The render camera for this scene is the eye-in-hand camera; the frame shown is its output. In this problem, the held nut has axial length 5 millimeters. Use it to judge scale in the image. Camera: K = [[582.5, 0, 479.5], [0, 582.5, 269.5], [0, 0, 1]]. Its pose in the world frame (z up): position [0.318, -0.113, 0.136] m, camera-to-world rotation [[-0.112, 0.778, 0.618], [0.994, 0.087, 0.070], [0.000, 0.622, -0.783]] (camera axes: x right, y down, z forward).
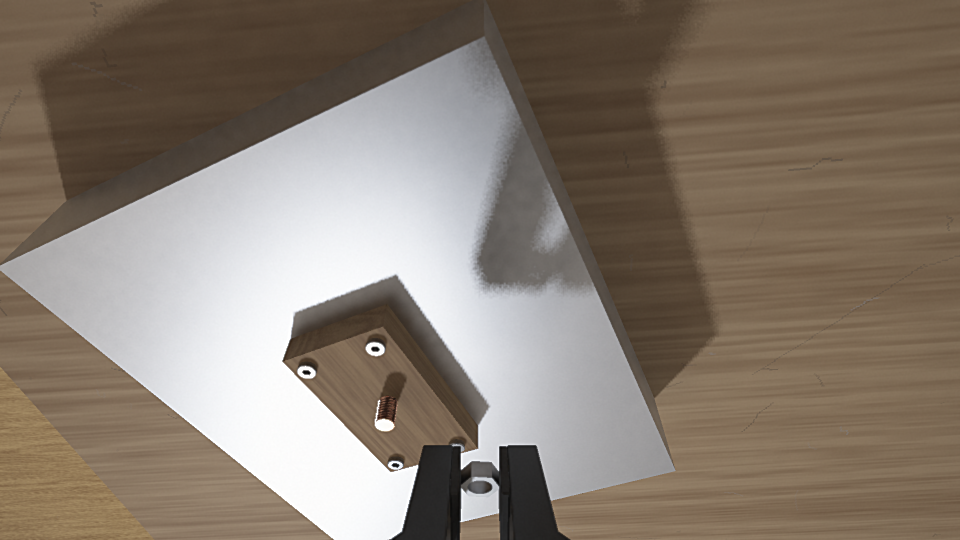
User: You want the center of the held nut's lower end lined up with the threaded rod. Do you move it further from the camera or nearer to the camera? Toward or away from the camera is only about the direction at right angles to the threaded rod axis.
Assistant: further
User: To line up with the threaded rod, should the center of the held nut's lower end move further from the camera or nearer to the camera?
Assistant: further
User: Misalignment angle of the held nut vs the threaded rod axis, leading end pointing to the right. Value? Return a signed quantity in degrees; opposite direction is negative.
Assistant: 0
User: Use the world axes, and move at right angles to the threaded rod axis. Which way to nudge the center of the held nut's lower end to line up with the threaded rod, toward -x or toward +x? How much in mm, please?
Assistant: 3.4 mm +x
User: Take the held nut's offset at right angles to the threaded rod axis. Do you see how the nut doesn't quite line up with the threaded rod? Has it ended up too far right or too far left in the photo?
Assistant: It's ended up too far right.
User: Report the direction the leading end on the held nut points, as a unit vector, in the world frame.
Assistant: [0.00, 0.00, -1.00]
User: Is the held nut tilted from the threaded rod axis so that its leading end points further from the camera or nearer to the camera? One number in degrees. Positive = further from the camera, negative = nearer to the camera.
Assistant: 0
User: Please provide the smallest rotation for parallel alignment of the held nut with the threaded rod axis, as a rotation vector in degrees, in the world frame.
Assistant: [0, 0, 0]
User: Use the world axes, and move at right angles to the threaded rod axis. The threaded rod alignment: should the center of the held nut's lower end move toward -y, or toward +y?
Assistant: -y
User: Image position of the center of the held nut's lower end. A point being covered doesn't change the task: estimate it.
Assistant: [480, 470]
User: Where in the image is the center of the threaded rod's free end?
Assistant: [384, 425]
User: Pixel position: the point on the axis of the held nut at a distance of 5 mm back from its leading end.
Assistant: [480, 487]
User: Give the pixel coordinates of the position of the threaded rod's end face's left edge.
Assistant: [374, 424]
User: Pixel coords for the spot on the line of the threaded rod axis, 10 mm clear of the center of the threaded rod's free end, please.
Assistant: [380, 454]
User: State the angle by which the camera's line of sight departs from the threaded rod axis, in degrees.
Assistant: 54
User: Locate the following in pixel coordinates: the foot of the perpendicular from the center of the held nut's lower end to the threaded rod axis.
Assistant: [377, 471]
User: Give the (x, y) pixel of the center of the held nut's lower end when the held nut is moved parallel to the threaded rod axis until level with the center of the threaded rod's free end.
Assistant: [480, 424]
